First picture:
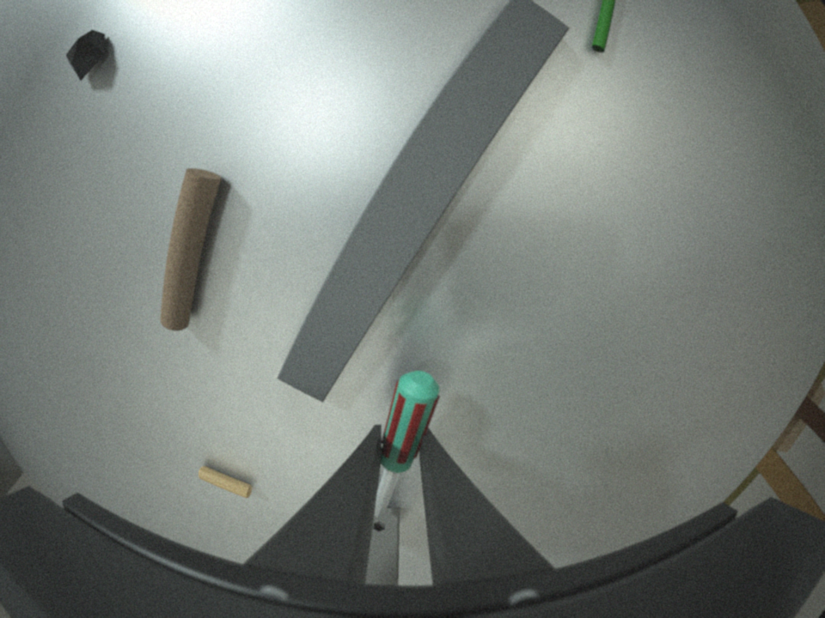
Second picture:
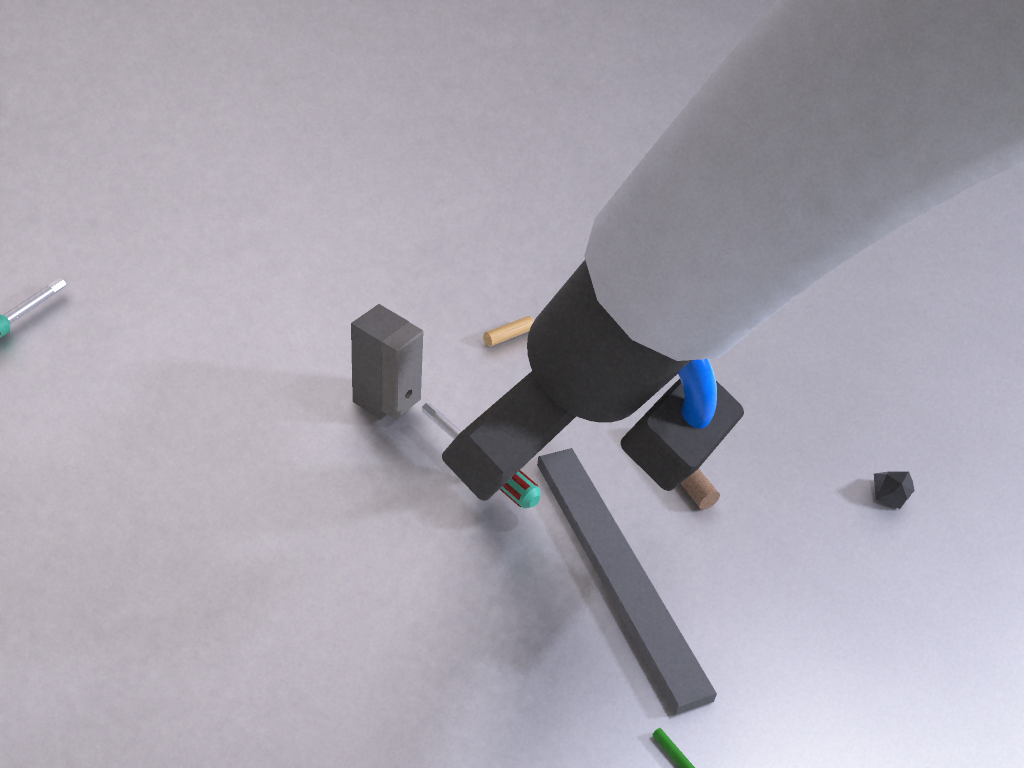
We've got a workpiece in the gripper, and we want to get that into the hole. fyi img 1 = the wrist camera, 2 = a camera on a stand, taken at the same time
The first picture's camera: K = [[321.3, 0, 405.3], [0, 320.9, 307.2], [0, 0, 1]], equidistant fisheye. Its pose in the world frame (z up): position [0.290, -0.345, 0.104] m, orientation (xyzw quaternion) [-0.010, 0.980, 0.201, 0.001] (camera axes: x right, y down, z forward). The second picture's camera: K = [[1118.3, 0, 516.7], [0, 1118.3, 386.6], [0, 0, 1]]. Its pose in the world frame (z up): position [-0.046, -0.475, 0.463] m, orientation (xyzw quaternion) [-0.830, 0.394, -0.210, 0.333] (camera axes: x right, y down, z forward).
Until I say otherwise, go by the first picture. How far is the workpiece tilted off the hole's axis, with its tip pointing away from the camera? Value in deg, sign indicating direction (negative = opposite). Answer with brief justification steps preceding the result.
Tip at (377, 512)
50 mm back along its center line: (396, 456)
If it were straight, that would be at (373, 450)
The difference has a component of 5.3 px towards the camera
At about 1.86 px/mm, that's 5.3 / 1.86 = 2.8 mm
Its tail end leans asin(2.8 / 50) = 3° that way, so its tip points away from the camera
Answer: 3
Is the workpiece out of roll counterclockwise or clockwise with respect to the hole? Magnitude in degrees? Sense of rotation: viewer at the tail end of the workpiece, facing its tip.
0°
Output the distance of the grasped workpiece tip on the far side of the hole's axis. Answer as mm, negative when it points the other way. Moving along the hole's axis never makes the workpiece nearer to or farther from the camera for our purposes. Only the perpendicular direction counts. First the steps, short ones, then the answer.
The first picture: tip at (377, 512), hole at (379, 526)
The second picture: tip at (425, 406), hole at (408, 394)
Let g be the gap along the axis, d the offset away from the first picture's camera, and s the offset to the right in the first picture
s ≈ -0.1 mm
In the first picture it looks 7.2 mm out along the axis: 0.47 g + 0.88 d = 7.2
In the second picture it looks 11.5 mm out along the axis: 0.89 g + 0.4 d - 0.23 s = 11.5
Solving: g = 12.1 mm, d = 1.7 mm
Answer: 1.7
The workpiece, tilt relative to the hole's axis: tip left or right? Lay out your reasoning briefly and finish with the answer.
Tip at (377, 512)
50 mm back along its center line: (396, 456)
If it were straight, that would be at (373, 450)
The difference has a component of 23.3 px right
At about 2.54 px/mm, that's 23.3 / 2.54 = 9.2 mm
Its tail end leans asin(9.2 / 50) = 11° that way, so its tip points left
Answer: left
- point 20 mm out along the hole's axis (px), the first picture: (377, 507)
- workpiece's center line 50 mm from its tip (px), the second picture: (483, 457)
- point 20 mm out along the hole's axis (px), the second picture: (435, 411)
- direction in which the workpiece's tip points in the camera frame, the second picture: [-0.67, -0.53, 0.52]
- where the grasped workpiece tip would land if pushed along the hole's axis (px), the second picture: (409, 396)
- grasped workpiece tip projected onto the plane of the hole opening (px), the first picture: (378, 523)
